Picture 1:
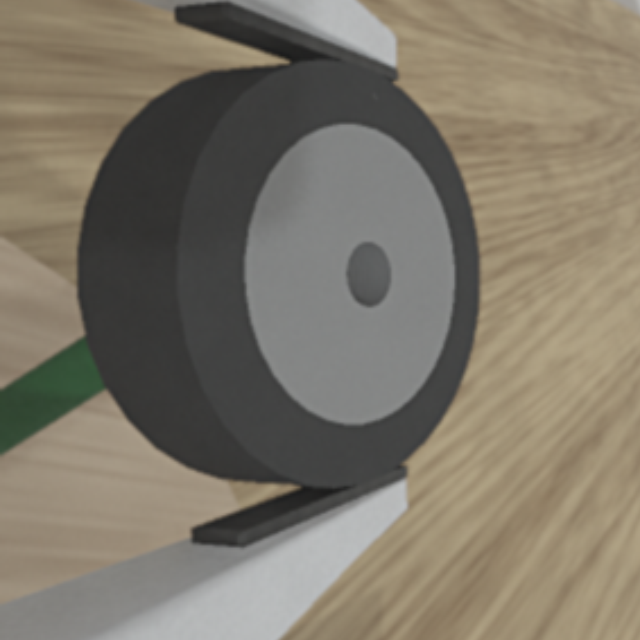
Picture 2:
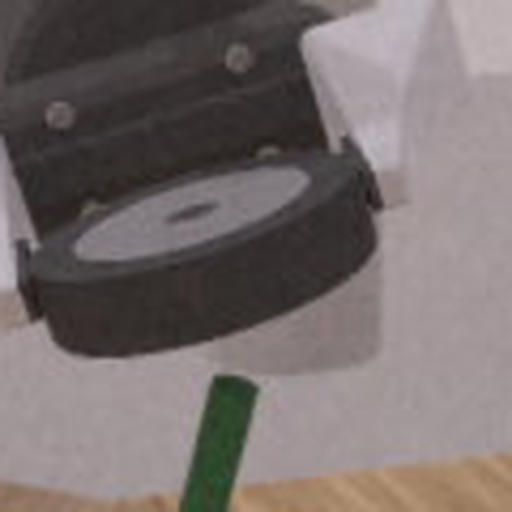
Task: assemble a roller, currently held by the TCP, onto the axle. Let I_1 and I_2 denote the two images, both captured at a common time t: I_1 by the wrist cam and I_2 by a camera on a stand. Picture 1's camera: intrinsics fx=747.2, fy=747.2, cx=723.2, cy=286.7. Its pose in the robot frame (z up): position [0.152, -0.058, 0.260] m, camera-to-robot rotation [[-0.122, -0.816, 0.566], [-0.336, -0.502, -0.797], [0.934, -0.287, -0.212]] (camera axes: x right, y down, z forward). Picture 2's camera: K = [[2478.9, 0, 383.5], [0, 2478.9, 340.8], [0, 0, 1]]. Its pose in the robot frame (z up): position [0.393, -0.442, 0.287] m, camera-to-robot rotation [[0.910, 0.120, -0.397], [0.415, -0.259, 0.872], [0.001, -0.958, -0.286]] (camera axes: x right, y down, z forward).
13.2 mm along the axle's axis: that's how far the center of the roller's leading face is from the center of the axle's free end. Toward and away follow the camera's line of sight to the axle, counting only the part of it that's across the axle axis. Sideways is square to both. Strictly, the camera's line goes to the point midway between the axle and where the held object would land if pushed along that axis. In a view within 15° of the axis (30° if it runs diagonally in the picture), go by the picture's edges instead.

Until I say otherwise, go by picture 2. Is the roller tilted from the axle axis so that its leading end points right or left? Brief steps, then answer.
Leading end at (216, 290)
10 mm back along its center line: (197, 230)
If it were straight, that would be at (231, 230)
The difference has a component of 33.4 px left
At about 6.54 px/mm, that's 33.4 / 6.54 = 5.1 mm
Its tail end leans asin(5.1 / 10) = 31° that way, so its leading end points right
So: right

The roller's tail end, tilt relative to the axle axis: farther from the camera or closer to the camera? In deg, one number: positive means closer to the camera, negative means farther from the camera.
-2

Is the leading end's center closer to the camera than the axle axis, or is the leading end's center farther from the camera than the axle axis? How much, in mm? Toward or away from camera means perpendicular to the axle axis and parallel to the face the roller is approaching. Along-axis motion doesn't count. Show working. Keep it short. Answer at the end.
Picture 2: leading end at (216, 290), axle at (235, 384)
Picture 1: leading end at (285, 275), axle at (210, 289)
Let g be the gap along the axis, d the offset away from picture 2's camera, and s the offset to the right in picture 2
s ≈ -6.5 mm
In picture 2 it looks 13.4 mm out along the axis: 0.93 g + 0.38 d = 13.4
In picture 1 it looks 7.4 mm out along the axis: 0.83 g - 0.46 d + 0.31 s = 7.4
Solving: g = 13.1 mm, d = 3.2 mm
So: farther, 3.2 mm

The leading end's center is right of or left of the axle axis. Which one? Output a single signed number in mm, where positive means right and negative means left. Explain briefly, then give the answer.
Leading end at (216, 290), axle at (235, 384)
Gap along the axis ≈ 13.2 mm
Pushed straight on, it lands at (197, 366)
Its miss has a component of 41.6 px left
Scale that way ≈ 6.42 px/mm
Offset = 41.6 / 6.42 = 6.5 mm
So: -6.5
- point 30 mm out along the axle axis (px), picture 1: (386, 176)
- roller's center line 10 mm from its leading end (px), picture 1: (350, 274)
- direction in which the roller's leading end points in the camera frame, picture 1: [-0.97, 0.01, 0.22]
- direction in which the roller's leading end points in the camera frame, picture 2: [0.28, 0.91, 0.31]
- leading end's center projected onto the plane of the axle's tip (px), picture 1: (205, 326)
